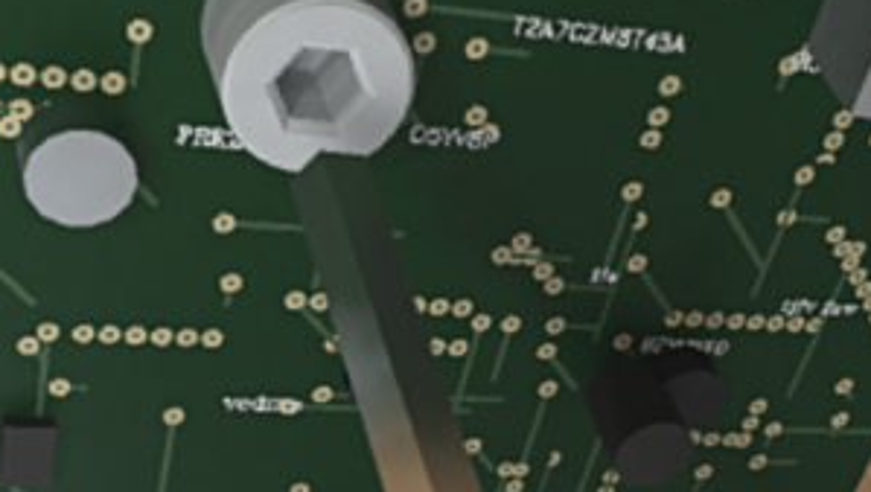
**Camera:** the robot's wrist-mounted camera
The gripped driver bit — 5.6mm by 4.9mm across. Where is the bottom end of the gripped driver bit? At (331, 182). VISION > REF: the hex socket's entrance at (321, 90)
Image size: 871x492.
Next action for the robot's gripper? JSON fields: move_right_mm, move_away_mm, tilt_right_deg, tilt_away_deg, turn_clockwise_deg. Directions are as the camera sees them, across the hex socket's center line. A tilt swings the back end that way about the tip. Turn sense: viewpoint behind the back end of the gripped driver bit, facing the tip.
{"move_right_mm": 1.5, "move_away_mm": 0.7, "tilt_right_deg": 2, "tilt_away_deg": -3, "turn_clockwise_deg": -2}
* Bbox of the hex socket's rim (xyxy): [278, 53, 363, 127]
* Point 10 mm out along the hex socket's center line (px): (356, 181)
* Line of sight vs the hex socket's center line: 34°
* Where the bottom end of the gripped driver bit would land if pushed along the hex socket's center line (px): (296, 89)
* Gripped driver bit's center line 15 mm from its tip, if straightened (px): (390, 336)
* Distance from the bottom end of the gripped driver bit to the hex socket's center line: 1.6 mm
